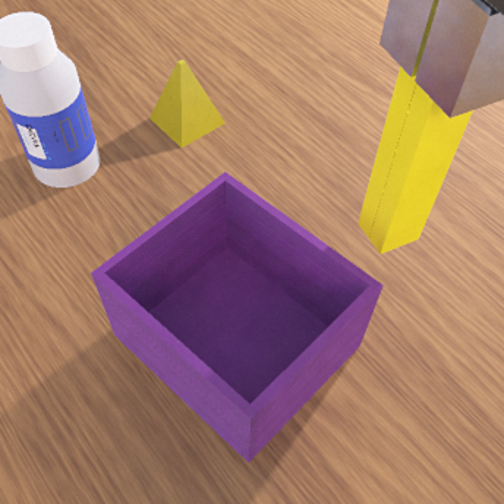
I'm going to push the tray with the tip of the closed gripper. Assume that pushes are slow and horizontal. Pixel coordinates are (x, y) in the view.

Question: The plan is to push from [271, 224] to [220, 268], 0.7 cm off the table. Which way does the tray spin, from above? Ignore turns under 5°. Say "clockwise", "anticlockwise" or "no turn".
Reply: anticlockwise
